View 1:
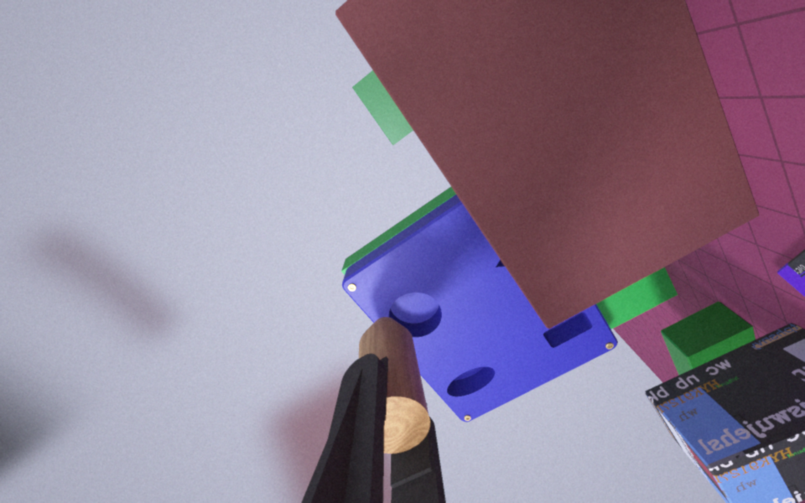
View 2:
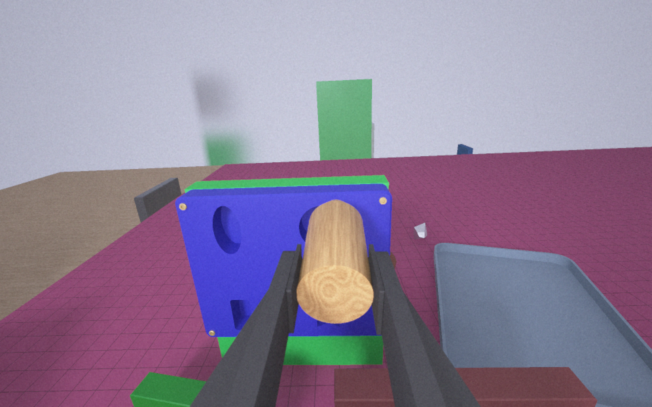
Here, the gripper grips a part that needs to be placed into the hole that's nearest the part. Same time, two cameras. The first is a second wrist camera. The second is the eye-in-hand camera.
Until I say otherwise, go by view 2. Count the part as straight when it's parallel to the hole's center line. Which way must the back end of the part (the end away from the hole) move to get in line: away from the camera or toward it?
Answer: Toward it

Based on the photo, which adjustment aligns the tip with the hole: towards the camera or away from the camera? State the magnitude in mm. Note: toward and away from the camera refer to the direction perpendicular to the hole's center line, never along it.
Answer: 15.2 mm away

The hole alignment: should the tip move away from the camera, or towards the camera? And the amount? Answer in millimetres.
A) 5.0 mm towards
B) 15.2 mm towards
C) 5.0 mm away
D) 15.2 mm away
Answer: D

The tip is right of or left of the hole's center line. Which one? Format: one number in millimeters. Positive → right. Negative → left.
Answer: 6.8

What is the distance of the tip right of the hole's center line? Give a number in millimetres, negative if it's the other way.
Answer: 6.8
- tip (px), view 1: (384, 327)
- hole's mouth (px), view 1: (415, 315)
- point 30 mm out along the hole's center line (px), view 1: (418, 351)
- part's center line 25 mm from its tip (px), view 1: (387, 357)
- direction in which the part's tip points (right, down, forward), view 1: [-0.09, -0.35, 0.93]
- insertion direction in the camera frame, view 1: [-0.01, -0.39, 0.92]
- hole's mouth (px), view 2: (323, 228)
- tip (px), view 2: (336, 210)
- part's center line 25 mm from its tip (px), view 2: (335, 234)
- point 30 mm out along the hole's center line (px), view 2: (321, 254)
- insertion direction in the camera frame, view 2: [0.03, -0.35, 0.94]
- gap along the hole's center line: 7.8 mm
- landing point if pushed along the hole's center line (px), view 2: (336, 204)
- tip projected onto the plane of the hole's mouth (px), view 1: (385, 319)

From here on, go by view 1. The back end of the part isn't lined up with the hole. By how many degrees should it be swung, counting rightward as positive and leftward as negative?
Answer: -4.9°
